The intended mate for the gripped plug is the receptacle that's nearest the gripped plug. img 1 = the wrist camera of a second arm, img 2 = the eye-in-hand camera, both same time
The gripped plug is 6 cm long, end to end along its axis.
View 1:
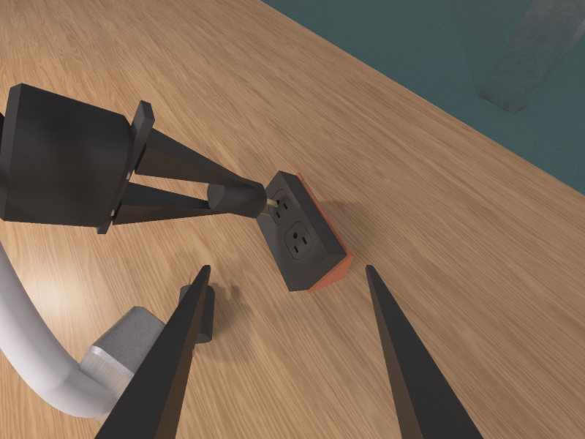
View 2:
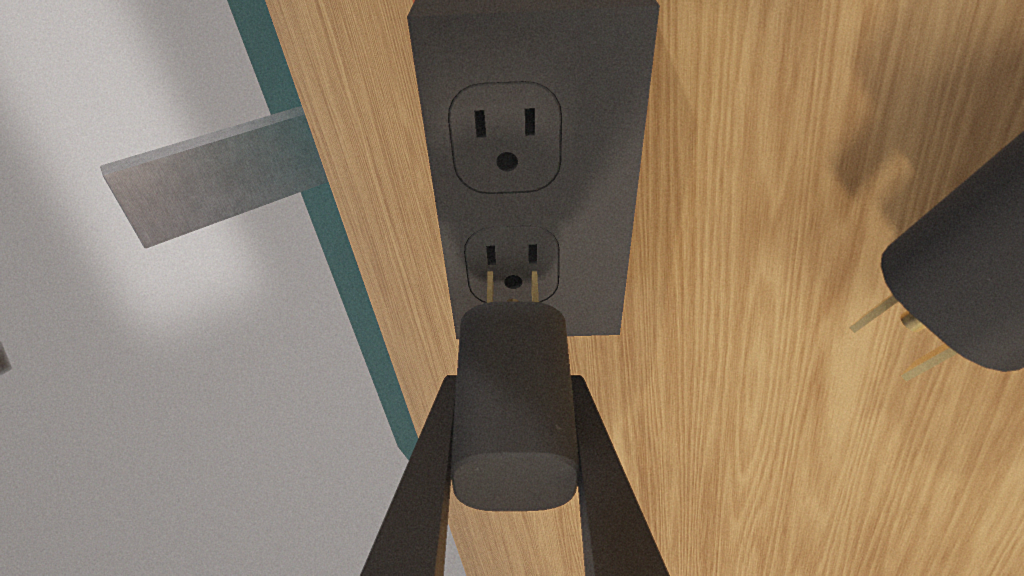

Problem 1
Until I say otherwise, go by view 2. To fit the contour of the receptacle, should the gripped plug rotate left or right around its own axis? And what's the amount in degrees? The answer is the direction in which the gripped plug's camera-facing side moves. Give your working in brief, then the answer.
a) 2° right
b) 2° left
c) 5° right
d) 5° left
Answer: Across its tip, its midline runs from (488, 289) to (536, 289)
Matched to the receptacle, that would run from (488, 290) to (536, 288)
So it's rolled about 2° right
Answer: b
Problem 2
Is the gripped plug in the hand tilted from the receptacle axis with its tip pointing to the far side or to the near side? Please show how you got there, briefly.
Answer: If it were straight, the gripped plug would be seen about 41° from end-on
It's seen about 48° from end-on
Its tail end leans 48 - 41 = 7° to the far side, so its tip points to the near side
Answer: Near side
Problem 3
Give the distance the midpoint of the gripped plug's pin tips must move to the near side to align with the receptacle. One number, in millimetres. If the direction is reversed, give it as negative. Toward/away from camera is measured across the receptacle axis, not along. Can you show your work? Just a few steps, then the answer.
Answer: View 2: tip at (512, 289), receptacle at (512, 267)
View 1: tip at (272, 204), receptacle at (279, 206)
Let g be the gap along the axis, d the offset away from view 2's camera, and s the offset to the right in view 2
s ≈ -0.1 mm
In view 2 it looks 6.6 mm out along the axis: 0.63 g + 0.78 d = 6.6
In view 1 it looks -0.4 mm across the axis (down is positive): -0.67 d + 0.74 s = -0.4
Solving: g = 9.9 mm, d = 0.5 mm
Answer: 0.5
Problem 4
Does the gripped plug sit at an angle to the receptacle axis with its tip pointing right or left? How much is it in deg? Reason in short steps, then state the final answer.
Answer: Tip at (512, 289)
50 mm back along its center line: (514, 445)
If it were straight, that would be at (512, 432)
The difference has a component of 2.1 px right
At about 4.25 px/mm, that's 2.1 / 4.25 = 0.5 mm
Its tail end leans asin(0.5 / 50) = 1° that way, so its tip points left
Answer: 1° left
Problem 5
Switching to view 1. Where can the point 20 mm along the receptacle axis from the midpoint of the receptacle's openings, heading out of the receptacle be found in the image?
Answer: (264, 203)
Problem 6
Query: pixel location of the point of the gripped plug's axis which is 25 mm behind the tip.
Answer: (250, 199)
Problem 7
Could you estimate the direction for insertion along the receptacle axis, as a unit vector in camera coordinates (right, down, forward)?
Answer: [0.72, 0.10, 0.69]
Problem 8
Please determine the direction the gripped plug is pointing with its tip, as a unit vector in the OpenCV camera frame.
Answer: [0.76, 0.18, 0.62]
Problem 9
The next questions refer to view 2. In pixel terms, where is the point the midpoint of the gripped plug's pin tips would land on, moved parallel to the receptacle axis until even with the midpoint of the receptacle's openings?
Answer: (512, 268)
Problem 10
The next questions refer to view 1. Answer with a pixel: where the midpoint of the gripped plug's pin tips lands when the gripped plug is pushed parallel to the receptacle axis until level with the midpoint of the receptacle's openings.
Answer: (279, 206)
